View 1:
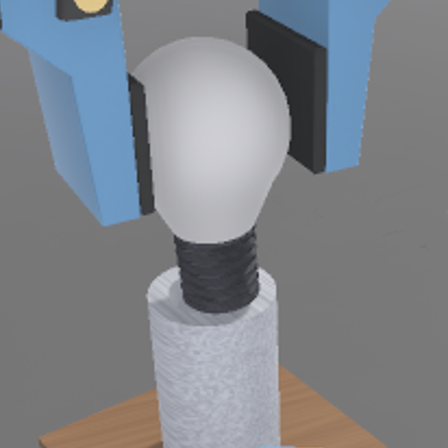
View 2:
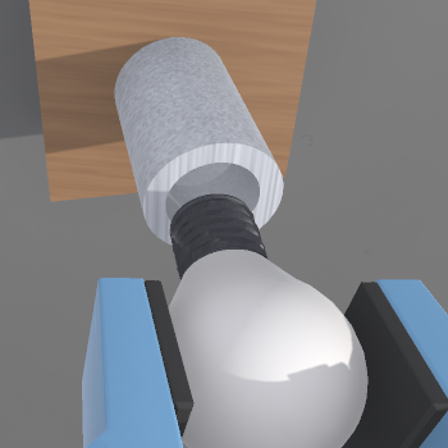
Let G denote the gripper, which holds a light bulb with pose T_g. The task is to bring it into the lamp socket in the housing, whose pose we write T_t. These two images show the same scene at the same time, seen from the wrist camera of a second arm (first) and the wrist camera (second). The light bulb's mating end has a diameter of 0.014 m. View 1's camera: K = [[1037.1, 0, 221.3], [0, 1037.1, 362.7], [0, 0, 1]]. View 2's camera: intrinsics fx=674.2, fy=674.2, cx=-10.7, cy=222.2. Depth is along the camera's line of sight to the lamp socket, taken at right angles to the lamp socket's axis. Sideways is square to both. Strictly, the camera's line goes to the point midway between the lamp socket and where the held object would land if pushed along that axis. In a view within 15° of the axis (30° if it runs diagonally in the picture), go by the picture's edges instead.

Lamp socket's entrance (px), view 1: [211, 291]
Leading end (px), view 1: [221, 293]
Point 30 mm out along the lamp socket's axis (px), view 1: [201, 130]
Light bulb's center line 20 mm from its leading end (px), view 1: [209, 189]
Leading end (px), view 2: [210, 223]
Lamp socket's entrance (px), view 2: [212, 200]
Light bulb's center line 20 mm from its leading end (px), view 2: [235, 311]
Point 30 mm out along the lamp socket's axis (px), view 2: [265, 339]
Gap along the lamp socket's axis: 1.5 mm
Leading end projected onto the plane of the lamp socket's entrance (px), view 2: [208, 217]
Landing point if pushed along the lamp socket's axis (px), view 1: [221, 300]

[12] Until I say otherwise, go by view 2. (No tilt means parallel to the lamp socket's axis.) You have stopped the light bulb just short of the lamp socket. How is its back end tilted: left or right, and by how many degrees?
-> Left, 3°

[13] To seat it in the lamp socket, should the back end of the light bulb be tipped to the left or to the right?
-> right

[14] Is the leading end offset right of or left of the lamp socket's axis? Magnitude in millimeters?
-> 1.6 mm left

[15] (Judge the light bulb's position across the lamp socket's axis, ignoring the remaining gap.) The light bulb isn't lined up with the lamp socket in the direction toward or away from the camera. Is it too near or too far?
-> Too far

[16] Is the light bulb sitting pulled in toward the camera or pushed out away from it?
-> Pushed out away from the camera, 3.5 mm.

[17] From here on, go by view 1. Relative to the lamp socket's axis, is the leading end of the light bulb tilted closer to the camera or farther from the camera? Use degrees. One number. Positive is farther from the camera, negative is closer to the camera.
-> +1

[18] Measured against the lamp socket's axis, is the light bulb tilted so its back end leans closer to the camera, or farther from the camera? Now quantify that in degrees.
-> 1° closer
